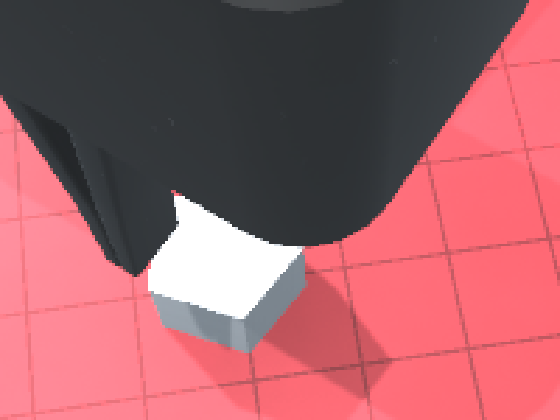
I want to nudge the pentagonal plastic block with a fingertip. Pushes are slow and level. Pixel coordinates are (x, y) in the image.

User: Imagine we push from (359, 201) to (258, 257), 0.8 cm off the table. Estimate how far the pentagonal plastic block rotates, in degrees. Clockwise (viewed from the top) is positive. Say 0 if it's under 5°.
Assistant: 0
